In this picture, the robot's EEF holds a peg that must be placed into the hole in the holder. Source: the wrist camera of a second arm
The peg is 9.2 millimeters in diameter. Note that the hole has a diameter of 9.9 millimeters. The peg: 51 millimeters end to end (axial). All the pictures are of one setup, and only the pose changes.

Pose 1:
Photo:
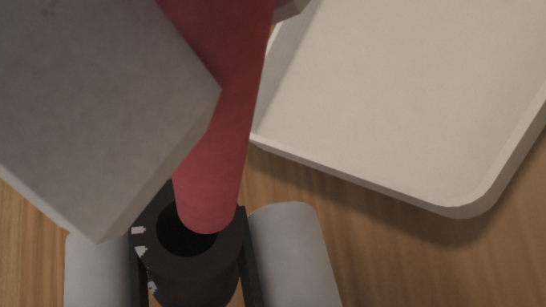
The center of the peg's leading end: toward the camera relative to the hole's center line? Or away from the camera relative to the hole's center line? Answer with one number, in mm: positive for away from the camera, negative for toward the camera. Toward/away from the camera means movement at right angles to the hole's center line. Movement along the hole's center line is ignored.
3.2
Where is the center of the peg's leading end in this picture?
(206, 206)
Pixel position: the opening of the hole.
(187, 226)

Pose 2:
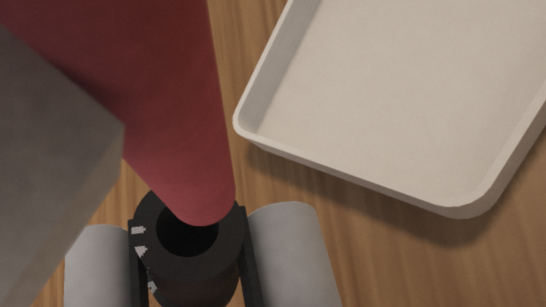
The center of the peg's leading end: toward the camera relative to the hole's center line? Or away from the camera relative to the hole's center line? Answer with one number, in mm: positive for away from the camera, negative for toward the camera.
1.1
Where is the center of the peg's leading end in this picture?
(200, 192)
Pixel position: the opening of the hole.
(187, 226)

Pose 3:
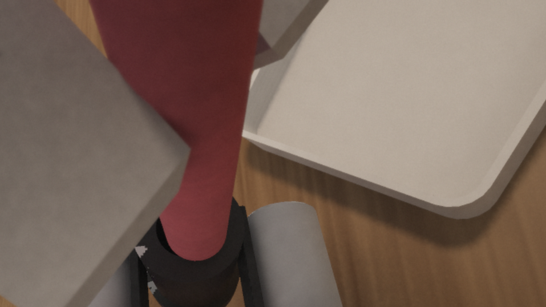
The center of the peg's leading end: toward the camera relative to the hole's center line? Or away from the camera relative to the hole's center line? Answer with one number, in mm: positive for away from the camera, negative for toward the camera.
-1.3
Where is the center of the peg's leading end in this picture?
(195, 231)
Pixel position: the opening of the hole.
(187, 226)

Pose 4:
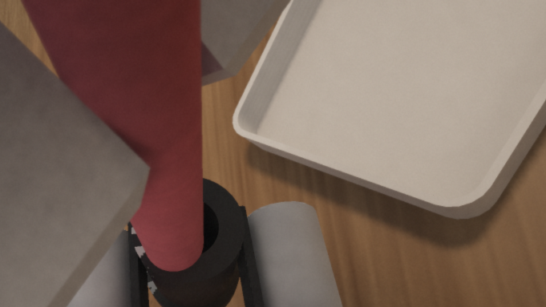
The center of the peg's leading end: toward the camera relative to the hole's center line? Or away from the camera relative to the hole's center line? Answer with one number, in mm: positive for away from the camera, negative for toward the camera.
-2.2
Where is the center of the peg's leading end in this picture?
(173, 242)
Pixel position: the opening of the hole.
(187, 226)

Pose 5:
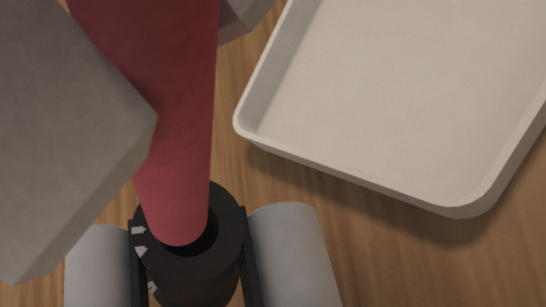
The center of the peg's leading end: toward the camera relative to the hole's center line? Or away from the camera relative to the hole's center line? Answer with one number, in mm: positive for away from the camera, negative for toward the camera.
1.1
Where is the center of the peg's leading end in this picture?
(177, 217)
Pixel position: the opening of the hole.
(187, 226)

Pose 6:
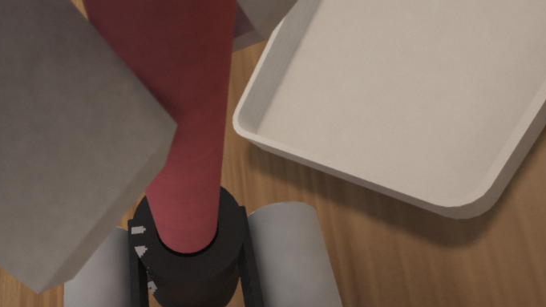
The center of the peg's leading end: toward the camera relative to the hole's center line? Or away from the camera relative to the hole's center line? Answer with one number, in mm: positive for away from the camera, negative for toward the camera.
0.0
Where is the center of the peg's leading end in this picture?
(186, 224)
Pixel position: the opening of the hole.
(187, 226)

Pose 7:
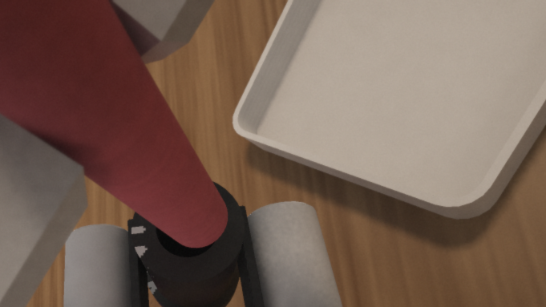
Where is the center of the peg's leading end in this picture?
(196, 217)
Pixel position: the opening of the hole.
(187, 226)

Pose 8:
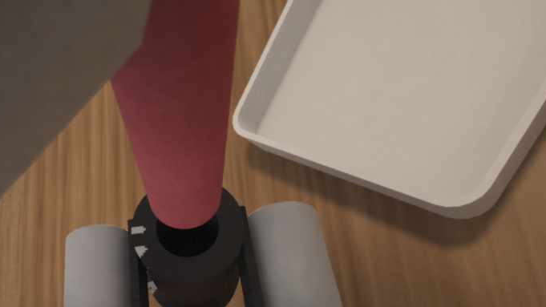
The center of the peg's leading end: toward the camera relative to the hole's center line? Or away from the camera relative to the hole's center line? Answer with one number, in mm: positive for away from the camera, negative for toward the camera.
-0.2
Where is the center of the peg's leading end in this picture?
(184, 194)
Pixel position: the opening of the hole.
(187, 226)
